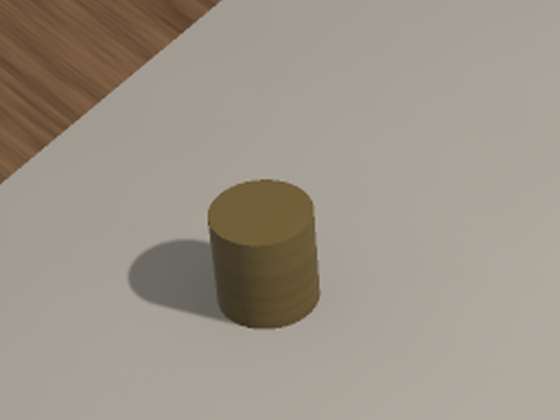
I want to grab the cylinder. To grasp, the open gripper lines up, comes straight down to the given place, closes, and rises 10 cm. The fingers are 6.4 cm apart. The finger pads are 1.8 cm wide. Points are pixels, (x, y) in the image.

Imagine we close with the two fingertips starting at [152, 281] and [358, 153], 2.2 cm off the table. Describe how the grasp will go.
It's held firmly, and lifts cleanly.
